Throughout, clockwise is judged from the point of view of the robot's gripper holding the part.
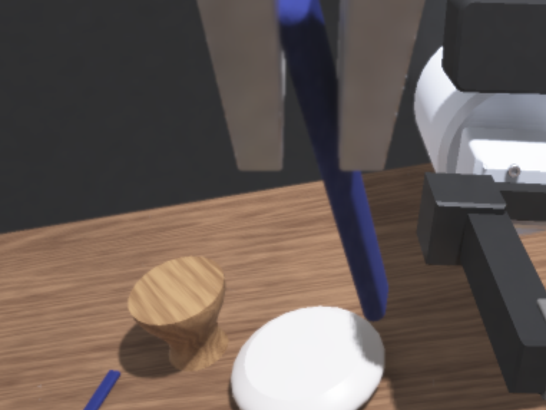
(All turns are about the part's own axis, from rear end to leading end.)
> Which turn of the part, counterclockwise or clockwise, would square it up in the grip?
counterclockwise

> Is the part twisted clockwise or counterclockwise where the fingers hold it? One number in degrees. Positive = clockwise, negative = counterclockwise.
10
